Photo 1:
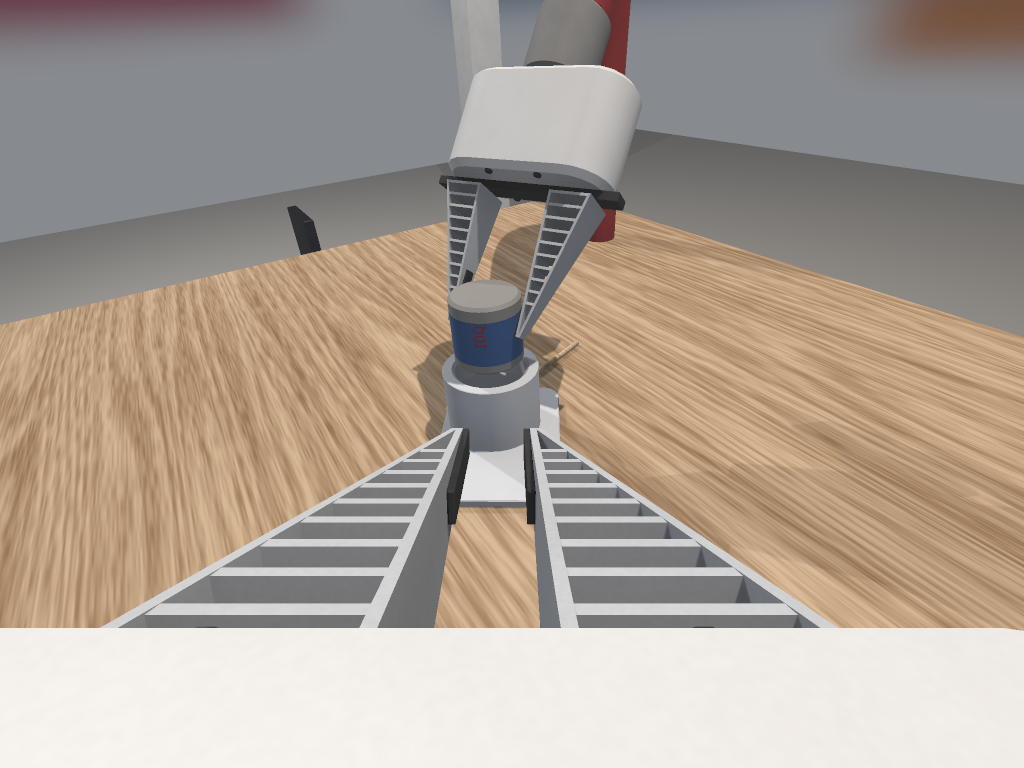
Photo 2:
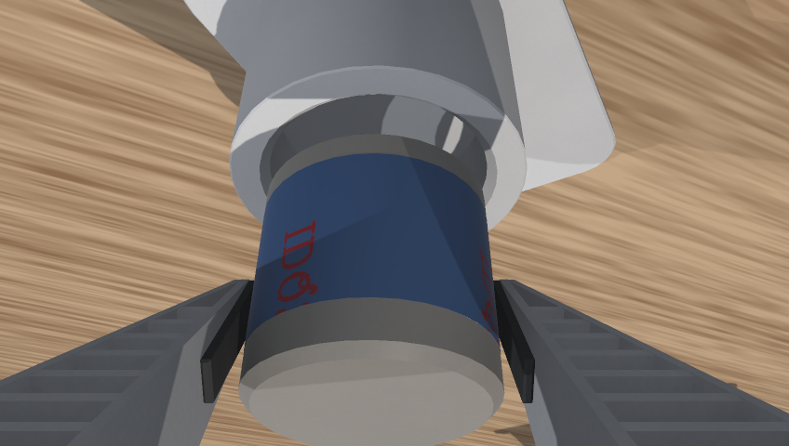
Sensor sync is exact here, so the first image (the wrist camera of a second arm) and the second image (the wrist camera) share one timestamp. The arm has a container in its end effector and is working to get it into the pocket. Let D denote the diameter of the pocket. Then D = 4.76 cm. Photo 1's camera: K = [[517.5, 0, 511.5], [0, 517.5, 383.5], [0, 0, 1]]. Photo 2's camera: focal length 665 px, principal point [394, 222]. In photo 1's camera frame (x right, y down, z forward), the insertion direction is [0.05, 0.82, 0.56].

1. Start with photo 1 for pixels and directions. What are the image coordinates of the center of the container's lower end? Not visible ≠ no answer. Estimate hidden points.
[489, 357]
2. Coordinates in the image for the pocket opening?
[490, 365]
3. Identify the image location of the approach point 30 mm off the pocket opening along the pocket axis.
[486, 325]
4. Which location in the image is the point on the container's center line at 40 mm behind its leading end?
[484, 301]
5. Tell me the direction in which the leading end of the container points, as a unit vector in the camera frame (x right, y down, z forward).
[0.05, 0.83, 0.56]
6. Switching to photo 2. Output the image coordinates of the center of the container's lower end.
[376, 202]
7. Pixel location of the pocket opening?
[378, 182]
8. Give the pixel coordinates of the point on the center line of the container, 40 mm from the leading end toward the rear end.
[372, 379]
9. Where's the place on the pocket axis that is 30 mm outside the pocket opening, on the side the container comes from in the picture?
[376, 301]
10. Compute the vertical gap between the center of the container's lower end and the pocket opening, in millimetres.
6.2 mm
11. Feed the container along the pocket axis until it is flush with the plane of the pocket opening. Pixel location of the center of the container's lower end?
[376, 180]
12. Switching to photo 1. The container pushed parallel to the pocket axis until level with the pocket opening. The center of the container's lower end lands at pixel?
[490, 365]
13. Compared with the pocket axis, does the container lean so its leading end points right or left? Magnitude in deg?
0.0 degrees
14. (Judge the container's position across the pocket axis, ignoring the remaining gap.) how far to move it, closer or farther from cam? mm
closer, 0.8 mm
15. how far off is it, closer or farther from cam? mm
farther, 0.8 mm
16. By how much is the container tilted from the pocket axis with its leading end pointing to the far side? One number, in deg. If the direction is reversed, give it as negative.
-0.1
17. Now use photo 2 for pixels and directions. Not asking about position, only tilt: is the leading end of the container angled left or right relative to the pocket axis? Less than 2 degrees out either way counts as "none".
none
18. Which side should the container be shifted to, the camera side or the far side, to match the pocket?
The far side, 0.7 mm.
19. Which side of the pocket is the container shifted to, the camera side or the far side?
The camera side, 0.7 mm.
